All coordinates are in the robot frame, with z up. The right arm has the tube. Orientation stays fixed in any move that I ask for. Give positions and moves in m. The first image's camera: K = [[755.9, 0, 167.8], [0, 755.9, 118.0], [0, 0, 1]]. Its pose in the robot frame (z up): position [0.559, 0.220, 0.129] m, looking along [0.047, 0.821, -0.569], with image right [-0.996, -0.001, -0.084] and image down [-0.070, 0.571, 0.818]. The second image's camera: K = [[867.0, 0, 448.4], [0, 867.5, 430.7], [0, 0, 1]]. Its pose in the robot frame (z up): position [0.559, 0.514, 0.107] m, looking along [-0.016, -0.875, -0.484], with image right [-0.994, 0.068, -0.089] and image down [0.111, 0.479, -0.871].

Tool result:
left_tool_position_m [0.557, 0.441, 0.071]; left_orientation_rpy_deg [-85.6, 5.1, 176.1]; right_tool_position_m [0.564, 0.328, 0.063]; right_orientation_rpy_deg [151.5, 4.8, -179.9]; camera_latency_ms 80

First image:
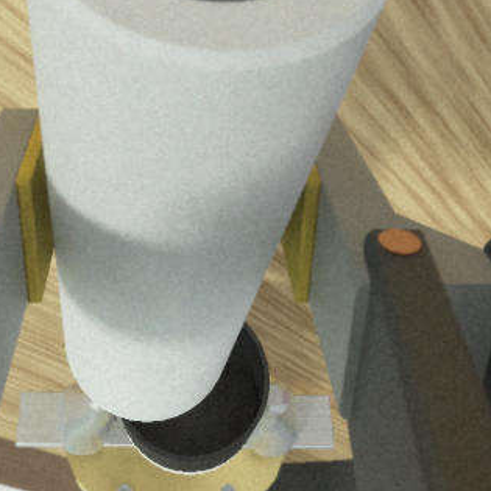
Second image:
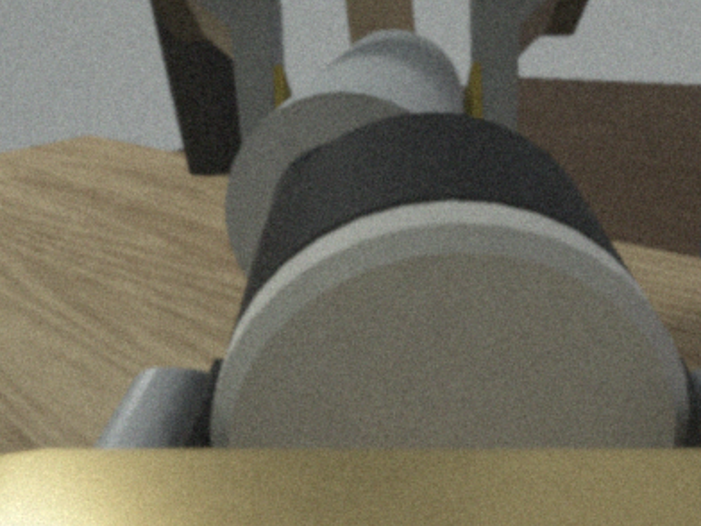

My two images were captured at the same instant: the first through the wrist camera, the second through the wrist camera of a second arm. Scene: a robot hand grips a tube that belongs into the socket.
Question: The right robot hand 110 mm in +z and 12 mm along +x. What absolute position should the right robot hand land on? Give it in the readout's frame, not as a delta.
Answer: [0.576, 0.328, 0.173]

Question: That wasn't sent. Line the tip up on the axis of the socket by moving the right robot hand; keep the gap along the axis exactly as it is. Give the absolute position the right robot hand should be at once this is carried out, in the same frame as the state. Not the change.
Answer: [0.553, 0.328, 0.065]
